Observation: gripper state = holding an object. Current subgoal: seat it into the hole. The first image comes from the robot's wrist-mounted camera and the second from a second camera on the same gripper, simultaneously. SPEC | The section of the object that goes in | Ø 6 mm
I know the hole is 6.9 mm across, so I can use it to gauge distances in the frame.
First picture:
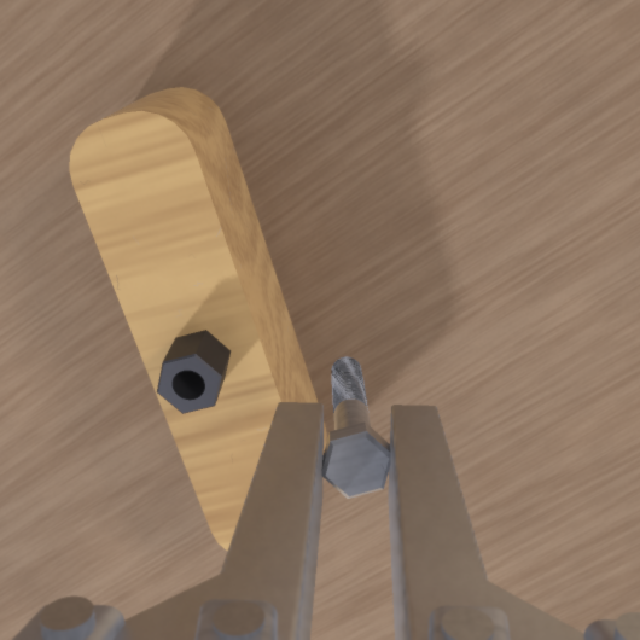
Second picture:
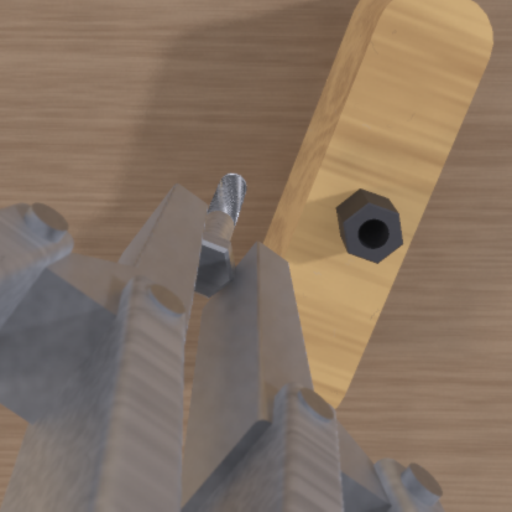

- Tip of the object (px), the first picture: [346, 370]
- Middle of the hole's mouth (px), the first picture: [188, 385]
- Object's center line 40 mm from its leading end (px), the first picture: [356, 457]
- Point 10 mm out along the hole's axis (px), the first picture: [178, 408]
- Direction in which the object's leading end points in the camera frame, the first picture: [-0.03, -0.23, 0.97]
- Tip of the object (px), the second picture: [233, 186]
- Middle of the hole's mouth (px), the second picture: [373, 234]
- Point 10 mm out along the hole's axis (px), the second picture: [381, 248]
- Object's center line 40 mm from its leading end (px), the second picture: [205, 261]
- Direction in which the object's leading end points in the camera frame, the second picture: [0.15, -0.28, 0.95]
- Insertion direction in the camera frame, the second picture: [0.03, -0.21, 0.98]
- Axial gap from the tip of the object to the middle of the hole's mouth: 8 mm
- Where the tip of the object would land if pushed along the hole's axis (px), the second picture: [232, 176]
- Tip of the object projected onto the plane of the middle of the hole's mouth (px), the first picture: [347, 352]
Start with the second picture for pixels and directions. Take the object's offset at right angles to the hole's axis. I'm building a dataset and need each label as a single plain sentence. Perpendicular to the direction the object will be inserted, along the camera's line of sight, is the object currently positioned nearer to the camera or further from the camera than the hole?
It is positioned nearer to the camera.
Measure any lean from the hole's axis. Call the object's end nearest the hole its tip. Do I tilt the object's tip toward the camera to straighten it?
No.
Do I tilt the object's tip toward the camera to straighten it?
No.
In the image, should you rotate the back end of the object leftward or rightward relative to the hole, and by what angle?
Rightward, 7.8°
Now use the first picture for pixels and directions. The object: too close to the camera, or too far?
Too close
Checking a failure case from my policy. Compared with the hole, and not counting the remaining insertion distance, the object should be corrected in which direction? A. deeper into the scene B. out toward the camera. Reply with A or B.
A
